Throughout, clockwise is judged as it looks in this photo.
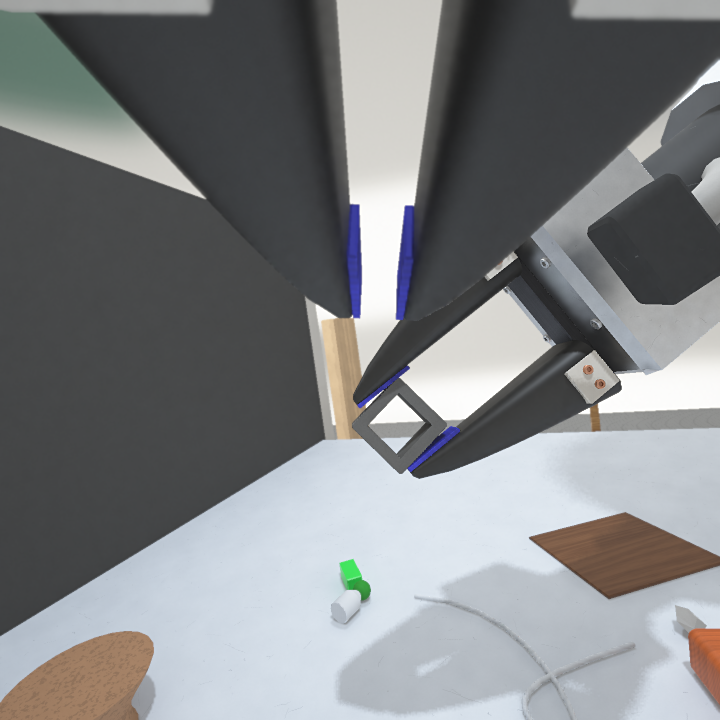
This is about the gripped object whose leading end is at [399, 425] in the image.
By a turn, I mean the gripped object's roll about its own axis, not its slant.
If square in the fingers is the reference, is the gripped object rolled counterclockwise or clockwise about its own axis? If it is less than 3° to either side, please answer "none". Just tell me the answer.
Counterclockwise
